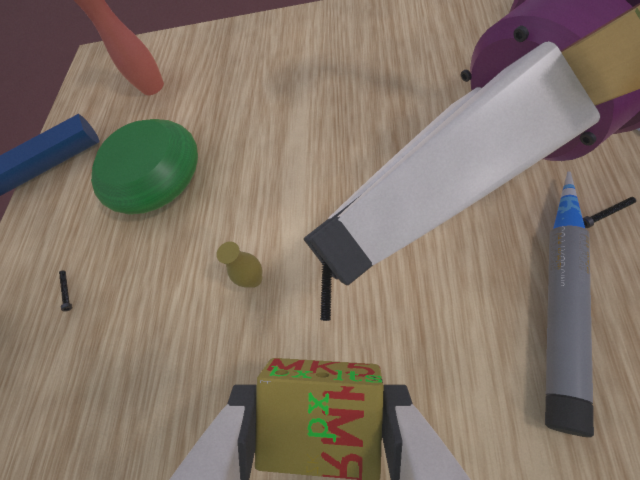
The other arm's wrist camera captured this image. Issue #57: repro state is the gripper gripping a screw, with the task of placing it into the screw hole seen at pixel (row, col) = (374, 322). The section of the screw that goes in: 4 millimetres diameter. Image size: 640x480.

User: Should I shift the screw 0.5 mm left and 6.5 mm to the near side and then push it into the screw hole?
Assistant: Not yet. That move goes the wrong way. Shift the screw 0.5 mm left and 6.5 mm to the far side. Then slide it straight in.
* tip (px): (325, 319)
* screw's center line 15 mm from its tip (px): (326, 277)
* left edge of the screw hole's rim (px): (315, 374)
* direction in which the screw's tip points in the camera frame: [-0.03, 1.00, 0.01]
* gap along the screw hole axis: 22.0 mm
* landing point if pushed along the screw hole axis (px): (323, 381)
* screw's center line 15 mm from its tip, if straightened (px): (326, 277)
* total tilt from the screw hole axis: 0.3°
